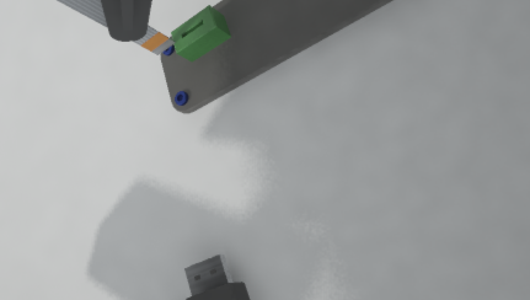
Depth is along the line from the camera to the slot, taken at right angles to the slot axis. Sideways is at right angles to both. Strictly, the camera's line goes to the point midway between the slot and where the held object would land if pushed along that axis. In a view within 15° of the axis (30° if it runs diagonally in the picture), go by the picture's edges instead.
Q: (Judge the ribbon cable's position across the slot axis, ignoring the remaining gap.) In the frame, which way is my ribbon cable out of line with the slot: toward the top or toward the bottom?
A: bottom
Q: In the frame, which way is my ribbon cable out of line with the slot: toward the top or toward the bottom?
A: bottom
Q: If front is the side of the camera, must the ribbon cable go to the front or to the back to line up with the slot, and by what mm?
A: To the front, 5.9 mm.
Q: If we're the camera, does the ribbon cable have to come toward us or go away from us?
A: toward us
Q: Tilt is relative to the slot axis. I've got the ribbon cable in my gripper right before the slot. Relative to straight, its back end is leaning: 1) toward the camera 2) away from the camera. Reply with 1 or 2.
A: 1
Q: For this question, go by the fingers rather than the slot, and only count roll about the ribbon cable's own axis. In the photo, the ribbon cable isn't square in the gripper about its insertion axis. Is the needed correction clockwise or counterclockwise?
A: Clockwise
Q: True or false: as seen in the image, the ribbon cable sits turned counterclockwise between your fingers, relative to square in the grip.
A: True
